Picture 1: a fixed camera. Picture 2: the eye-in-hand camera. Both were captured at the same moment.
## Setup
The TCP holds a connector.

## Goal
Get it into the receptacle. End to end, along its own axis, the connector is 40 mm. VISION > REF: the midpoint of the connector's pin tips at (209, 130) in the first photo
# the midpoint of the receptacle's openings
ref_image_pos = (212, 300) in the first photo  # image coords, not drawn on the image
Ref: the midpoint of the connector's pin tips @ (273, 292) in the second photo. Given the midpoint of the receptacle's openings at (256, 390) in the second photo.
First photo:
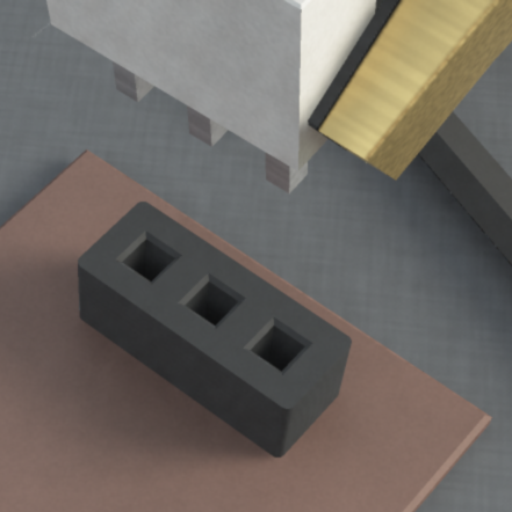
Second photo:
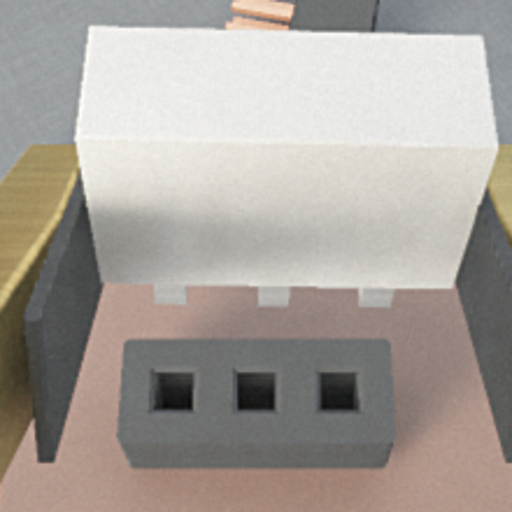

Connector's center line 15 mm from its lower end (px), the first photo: (204, 50)
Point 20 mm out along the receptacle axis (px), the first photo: (220, 215)
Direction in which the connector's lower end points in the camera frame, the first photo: [0.11, 0.45, 0.89]
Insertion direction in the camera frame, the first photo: [0.02, 0.50, 0.87]
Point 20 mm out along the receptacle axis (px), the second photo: (254, 342)
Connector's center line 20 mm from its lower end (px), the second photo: (279, 200)
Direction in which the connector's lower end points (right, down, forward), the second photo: [-0.04, 0.59, 0.81]
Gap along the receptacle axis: 35.5 mm
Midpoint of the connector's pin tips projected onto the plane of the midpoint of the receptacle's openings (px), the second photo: (274, 386)
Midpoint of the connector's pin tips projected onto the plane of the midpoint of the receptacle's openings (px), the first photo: (195, 293)
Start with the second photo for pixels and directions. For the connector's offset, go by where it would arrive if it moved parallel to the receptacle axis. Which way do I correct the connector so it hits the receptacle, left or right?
left
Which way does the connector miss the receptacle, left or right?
right
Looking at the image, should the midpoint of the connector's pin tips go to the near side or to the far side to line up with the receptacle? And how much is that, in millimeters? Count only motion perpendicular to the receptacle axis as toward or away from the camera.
Near side, 0.5 mm
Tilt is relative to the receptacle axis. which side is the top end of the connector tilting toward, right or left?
right
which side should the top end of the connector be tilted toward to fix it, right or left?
left
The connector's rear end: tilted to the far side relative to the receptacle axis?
Yes
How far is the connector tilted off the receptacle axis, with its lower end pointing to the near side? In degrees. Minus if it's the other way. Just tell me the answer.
+6
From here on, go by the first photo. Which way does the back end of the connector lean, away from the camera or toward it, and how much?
Toward the camera, 4 degrees.
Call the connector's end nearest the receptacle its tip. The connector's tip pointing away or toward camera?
away
